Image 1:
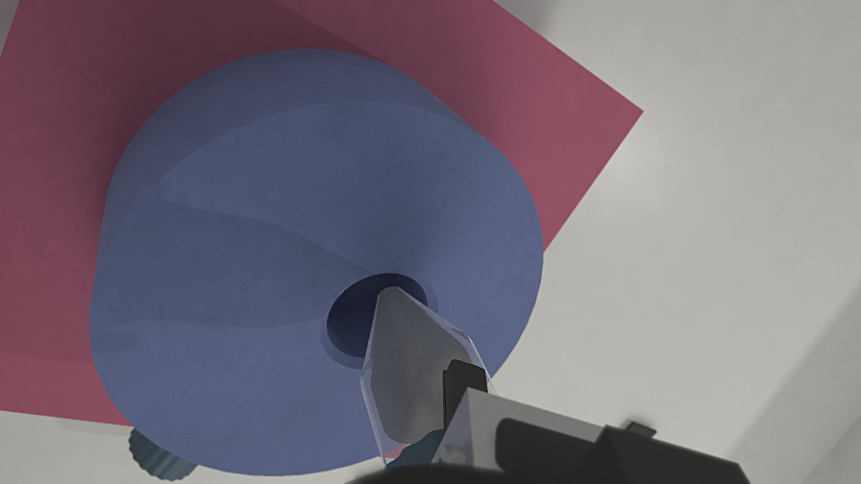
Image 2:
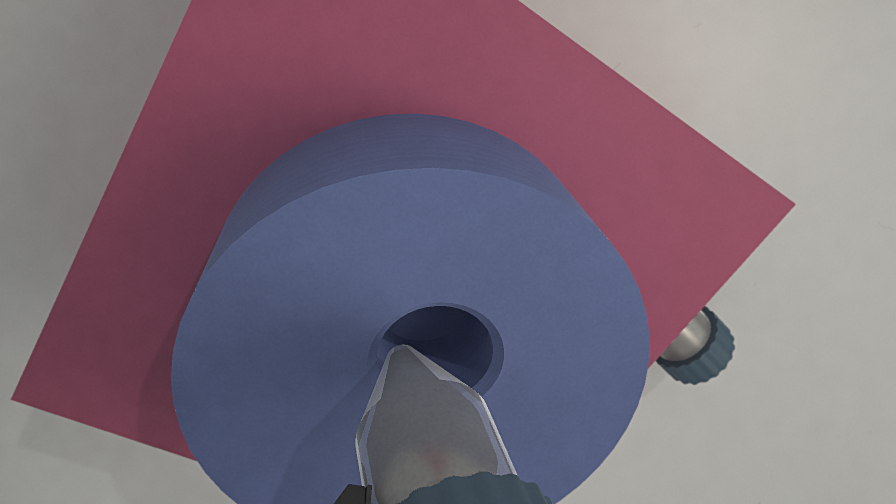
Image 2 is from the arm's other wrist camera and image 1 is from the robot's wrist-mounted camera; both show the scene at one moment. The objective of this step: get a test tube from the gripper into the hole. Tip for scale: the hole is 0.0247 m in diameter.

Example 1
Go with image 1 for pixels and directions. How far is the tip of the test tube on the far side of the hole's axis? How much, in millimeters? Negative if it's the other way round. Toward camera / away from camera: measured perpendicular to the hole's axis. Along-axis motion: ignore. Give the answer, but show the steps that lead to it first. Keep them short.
Image 1: tip at [390, 296], hole at [381, 322]
Image 2: tip at [401, 356], hole at [436, 361]
Let g be the gap along the axis, d the offset away from image 1's camera, and s the offset to the right in image 1
s ≈ 4.6 mm
In image 1 it looks -4.3 mm out along the axis: 0.68 g + 0.74 d - 0.02 s = -4.3
In image 2 it looks -6.9 mm across the axis (right is positive): 0.98 d - 0.18 s = -6.9
Solving: g = 0.6 mm, d = -6.2 mm
So: -6.2
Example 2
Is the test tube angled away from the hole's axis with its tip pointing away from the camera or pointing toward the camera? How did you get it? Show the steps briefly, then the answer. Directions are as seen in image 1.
Tip at [390, 296]
30 mm back along its center line: [432, 403]
If it were straight, that would be at [440, 388]
The difference has a component of 10.2 px away from the camera
At about 3.42 px/mm, that's 10.2 / 3.42 = 3.0 mm
Its tail end leans asin(3.0 / 30) = 6° that way, so its tip points toward the camera
So: Toward
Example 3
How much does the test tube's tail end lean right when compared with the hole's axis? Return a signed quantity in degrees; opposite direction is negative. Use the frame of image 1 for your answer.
-5
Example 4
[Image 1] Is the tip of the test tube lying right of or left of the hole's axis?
Right
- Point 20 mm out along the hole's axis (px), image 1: [409, 381]
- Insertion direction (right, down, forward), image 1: [-0.36, -0.51, 0.78]
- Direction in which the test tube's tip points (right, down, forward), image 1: [-0.32, -0.61, 0.72]
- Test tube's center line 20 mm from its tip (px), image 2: [422, 426]
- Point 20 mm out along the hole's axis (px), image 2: [449, 428]
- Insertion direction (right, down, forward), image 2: [-0.13, -0.45, 0.88]
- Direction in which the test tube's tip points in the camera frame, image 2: [-0.25, -0.48, 0.84]
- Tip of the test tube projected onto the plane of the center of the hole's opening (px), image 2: [401, 354]
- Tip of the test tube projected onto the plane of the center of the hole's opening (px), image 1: [389, 295]
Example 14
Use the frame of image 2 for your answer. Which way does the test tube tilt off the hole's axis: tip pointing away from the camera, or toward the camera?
Toward
